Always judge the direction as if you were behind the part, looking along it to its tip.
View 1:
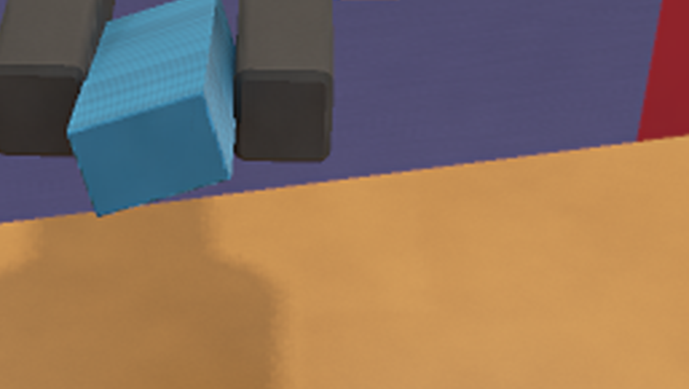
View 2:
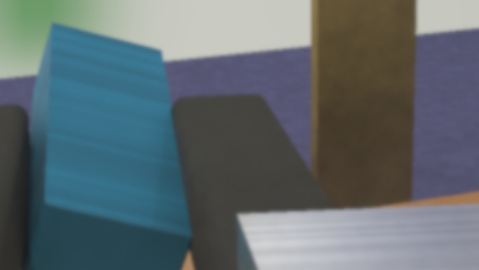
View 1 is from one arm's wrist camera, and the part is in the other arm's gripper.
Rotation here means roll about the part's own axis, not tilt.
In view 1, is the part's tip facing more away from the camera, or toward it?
toward

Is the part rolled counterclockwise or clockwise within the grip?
clockwise

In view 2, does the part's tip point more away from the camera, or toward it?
away
